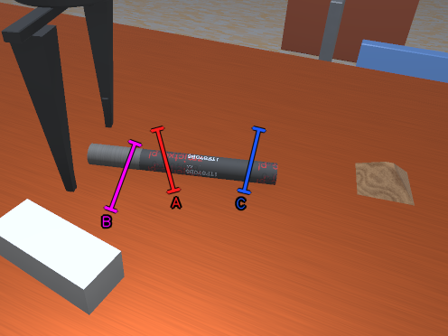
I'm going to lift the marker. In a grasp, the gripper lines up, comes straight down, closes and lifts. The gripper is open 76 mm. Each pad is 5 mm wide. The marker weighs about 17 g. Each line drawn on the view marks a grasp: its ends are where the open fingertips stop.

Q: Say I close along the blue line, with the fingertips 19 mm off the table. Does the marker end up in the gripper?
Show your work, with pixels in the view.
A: Open fingertips: (244, 191) and (258, 129)
Way in: clear.
Between the pads: nothing. They close 3 mm short of it.
Answer: No.
